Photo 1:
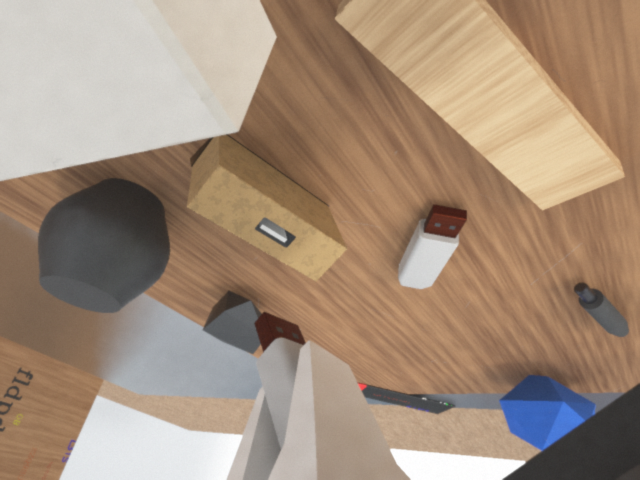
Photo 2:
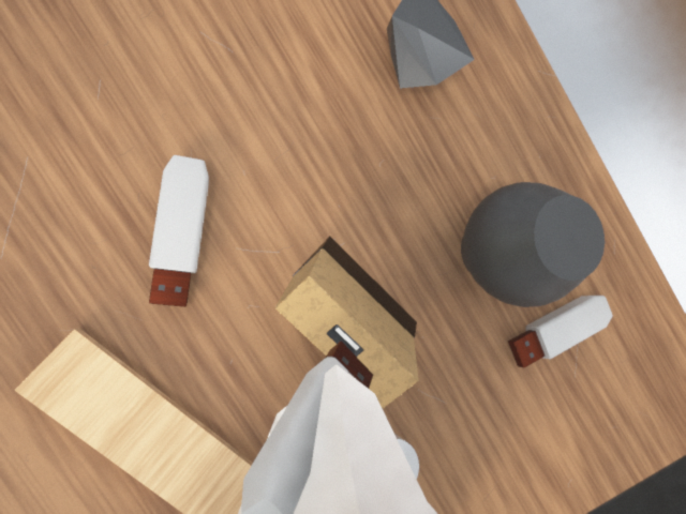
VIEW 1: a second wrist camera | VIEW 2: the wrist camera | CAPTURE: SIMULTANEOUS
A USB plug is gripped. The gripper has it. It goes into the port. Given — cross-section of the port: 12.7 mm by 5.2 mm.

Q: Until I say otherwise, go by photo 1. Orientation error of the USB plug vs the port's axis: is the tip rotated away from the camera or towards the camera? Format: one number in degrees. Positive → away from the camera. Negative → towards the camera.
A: -1.1
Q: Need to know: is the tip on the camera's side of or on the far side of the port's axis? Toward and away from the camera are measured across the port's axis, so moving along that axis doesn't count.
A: Far side
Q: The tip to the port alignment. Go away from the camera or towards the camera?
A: Towards
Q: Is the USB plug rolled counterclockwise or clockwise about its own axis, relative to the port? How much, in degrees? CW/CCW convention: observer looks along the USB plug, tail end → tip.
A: 0.0 deg
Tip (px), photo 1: [276, 324]
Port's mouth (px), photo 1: [275, 233]
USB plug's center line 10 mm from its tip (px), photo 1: [286, 351]
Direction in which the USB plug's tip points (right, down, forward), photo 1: [-0.33, -0.51, 0.79]
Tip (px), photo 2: [351, 362]
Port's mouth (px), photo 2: [345, 341]
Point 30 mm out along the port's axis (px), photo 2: [334, 397]
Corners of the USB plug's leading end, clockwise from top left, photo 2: [329, 350], [341, 340], [374, 374], [361, 384]
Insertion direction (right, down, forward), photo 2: [0.09, -0.30, 0.95]
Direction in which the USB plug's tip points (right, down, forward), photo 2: [0.23, -0.28, 0.93]
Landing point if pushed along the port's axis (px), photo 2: [358, 314]
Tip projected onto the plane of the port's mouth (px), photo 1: [266, 261]
